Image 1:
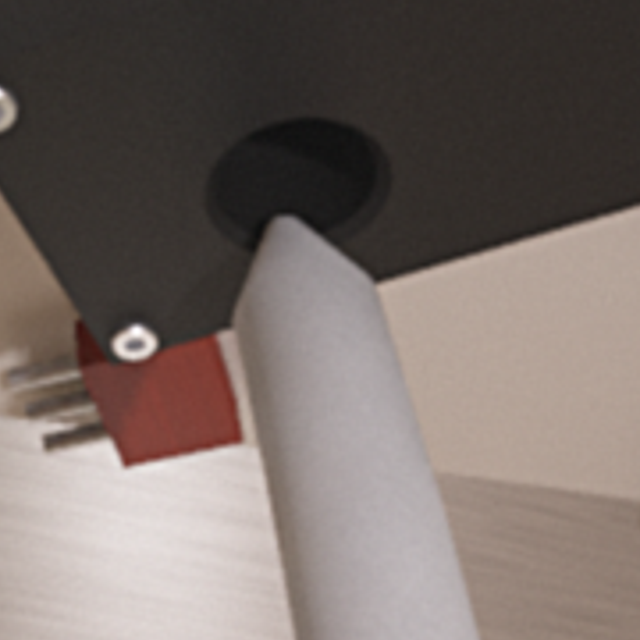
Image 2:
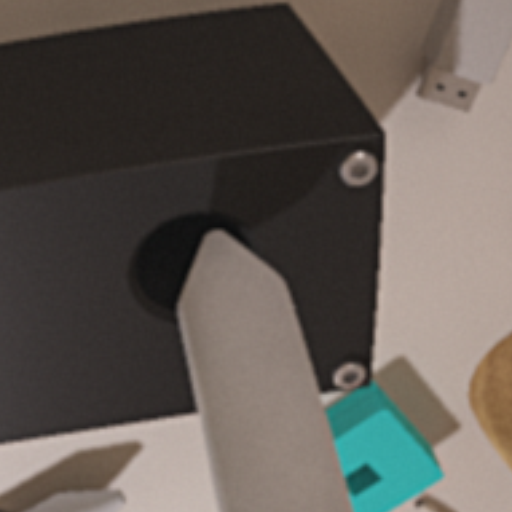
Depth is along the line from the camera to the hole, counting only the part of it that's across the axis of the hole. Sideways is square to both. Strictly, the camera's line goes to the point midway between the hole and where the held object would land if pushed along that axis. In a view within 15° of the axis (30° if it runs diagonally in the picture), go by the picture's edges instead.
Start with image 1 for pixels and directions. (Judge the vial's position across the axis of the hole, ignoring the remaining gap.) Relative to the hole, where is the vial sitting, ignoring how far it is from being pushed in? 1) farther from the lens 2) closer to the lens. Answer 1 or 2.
1
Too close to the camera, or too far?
Too far.
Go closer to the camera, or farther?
Closer.
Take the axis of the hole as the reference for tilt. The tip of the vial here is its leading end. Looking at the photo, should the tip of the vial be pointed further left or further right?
It should be pointed further right.
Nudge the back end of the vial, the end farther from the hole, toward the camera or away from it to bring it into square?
Away from it
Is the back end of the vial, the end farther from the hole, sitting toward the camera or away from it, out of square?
Toward the camera
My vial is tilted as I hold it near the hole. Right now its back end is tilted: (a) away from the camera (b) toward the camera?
b
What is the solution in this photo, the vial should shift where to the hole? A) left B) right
B
